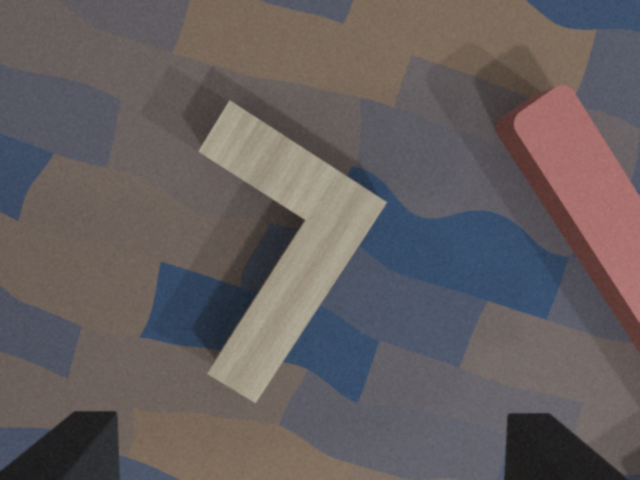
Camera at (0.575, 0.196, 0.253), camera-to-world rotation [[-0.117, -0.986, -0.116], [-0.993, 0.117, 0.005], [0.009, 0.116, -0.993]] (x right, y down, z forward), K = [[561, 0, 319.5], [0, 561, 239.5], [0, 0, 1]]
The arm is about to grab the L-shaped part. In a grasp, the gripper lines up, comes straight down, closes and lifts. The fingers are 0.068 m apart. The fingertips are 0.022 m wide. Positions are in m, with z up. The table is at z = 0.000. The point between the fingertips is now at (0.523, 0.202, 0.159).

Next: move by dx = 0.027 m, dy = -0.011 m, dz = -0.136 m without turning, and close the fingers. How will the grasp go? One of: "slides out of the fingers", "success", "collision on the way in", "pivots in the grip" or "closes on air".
closes on air

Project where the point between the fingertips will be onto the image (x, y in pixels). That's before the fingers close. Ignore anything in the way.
(332, 233)

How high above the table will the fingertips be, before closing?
0.023 m

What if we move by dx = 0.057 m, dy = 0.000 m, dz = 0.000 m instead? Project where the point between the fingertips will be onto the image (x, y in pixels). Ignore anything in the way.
(271, 145)

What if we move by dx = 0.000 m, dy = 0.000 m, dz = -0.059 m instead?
(313, 360)

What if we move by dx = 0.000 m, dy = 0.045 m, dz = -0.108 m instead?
(193, 331)
